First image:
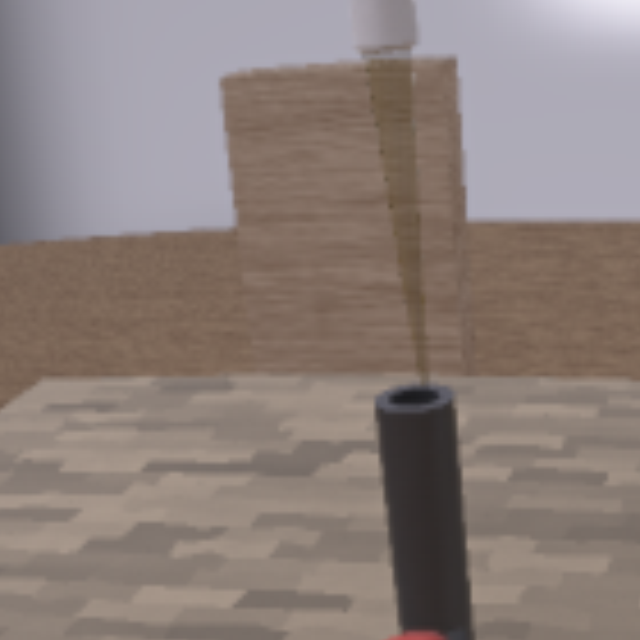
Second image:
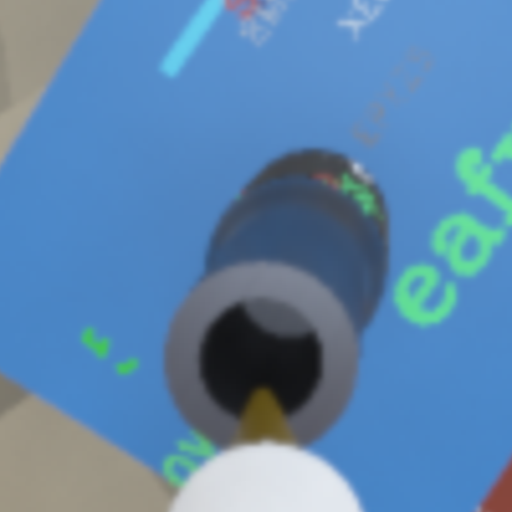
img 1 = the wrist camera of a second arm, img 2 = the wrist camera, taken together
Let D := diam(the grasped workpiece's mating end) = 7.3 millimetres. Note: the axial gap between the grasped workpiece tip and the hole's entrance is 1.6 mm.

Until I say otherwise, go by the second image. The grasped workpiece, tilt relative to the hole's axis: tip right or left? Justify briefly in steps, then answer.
Tip at [262, 400]
30 mm back along its center line: [264, 466]
If it were straight, that would be at [239, 467]
The difference has a component of 24.6 px right
At about 17.45 px/mm, that's 24.6 / 17.45 = 1.4 mm
Its tail end leans asin(1.4 / 30) = 3° that way, so its tip points left
So: Left

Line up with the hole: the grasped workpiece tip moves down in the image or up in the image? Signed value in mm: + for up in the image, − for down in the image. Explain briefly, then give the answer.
Tip at [262, 400], hole at [260, 360]
Gap along the axis ≈ 1.6 mm
Pushed straight in, it lands at [263, 397]
Its miss has a component of 36.2 px down in the image
Scale that way ≈ 14.85 px/mm
Offset = 36.2 / 14.85 = 2.4 mm
So: 2.4

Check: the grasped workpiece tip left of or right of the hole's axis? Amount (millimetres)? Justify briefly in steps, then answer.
Tip at [262, 400], hole at [260, 360]
Gap along the axis ≈ 1.6 mm
Pushed straight in, it lands at [263, 397]
Its miss has a component of 2.8 px right
Scale that way ≈ 14.82 px/mm
Offset = 2.8 / 14.82 = 0.2 mm
So: 0.2 mm right
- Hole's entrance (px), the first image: [414, 397]
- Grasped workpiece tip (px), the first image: [424, 383]
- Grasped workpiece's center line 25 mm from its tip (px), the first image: [407, 235]
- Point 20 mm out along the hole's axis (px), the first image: [404, 279]
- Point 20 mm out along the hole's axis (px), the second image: [246, 399]
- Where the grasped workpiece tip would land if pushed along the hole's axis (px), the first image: [425, 392]

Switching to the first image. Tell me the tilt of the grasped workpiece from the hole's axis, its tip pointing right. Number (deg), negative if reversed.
2
